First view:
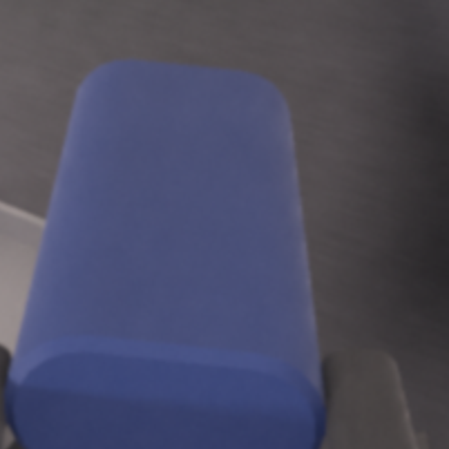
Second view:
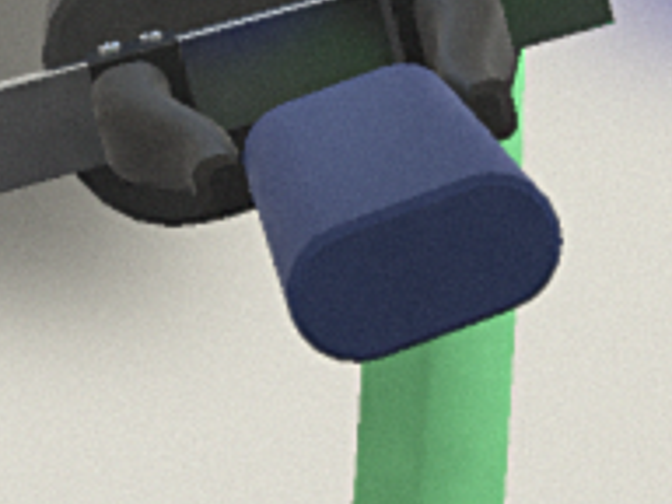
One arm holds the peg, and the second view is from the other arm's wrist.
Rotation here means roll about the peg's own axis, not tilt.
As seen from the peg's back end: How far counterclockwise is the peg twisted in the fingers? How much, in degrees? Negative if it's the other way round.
-5
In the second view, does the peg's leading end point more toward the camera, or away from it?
Toward
